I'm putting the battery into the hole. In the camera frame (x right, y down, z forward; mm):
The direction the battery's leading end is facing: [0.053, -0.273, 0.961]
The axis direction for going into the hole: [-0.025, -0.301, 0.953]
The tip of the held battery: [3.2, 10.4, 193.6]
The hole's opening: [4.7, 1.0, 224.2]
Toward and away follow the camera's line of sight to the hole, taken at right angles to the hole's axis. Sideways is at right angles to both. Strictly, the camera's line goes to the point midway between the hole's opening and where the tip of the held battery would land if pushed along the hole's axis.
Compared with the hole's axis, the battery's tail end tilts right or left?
Left

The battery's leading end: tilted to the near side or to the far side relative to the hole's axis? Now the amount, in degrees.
Far side, 2°

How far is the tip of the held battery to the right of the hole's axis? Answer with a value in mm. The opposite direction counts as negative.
-2.3

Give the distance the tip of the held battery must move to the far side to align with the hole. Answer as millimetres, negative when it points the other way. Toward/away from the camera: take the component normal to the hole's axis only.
0.5
